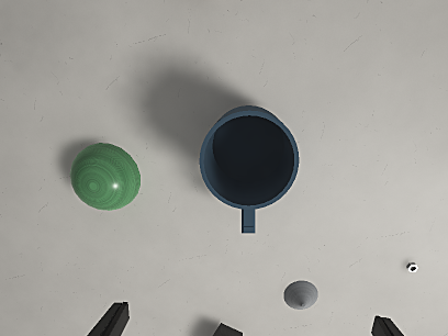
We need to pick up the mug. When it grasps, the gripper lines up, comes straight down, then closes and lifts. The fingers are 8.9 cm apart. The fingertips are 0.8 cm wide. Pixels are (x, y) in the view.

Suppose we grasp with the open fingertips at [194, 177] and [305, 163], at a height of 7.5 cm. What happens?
It's held firmly, and lifts cleanly.
